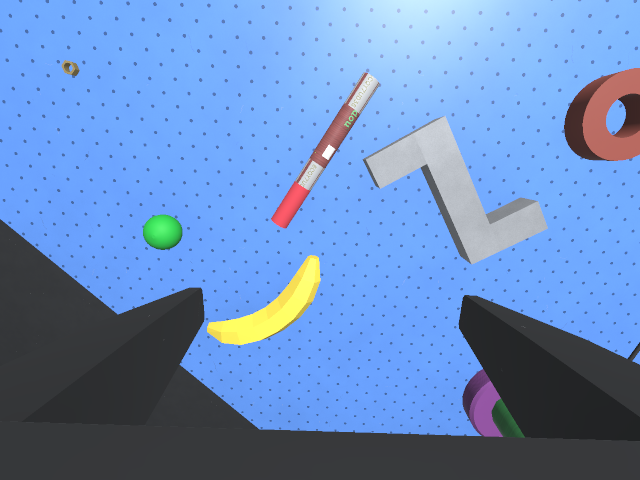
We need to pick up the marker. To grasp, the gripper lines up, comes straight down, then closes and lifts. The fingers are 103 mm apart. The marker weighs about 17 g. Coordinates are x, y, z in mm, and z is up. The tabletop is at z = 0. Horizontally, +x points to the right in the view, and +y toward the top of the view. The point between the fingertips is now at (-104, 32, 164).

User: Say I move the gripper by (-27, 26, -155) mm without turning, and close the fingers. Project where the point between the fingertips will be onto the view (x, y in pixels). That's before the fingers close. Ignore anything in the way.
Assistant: (296, 194)

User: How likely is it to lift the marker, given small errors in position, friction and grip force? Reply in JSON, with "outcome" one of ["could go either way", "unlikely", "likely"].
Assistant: {"outcome": "could go either way"}
